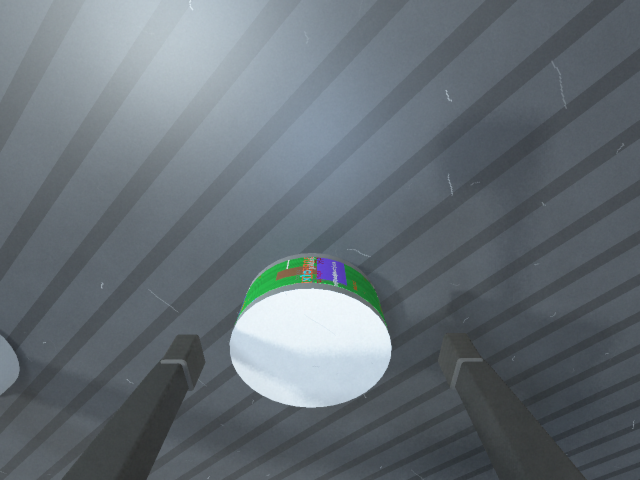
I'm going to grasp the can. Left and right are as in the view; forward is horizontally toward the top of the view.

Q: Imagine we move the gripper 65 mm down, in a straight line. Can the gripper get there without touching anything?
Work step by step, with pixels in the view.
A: Path of the gripper's tip: [321, 348] to [320, 272]
Height above the table: 47 mm to -18 mm
After 47 mm, a finger hits the table at [411, 299].
Answer: No

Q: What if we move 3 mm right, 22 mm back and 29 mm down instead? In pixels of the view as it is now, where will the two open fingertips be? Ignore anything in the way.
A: [232, 337] and [419, 336]

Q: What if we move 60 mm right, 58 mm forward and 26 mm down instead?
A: [332, 213] and [574, 211]

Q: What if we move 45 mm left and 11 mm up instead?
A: [88, 368] and [344, 367]

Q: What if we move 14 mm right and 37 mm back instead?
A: [243, 401] and [455, 400]

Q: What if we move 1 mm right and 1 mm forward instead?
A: [203, 348] and [441, 346]

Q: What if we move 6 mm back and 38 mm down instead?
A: [228, 308] and [414, 306]

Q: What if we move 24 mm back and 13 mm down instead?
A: [219, 364] and [423, 363]

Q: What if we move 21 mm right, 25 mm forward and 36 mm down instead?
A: [257, 262] and [461, 261]
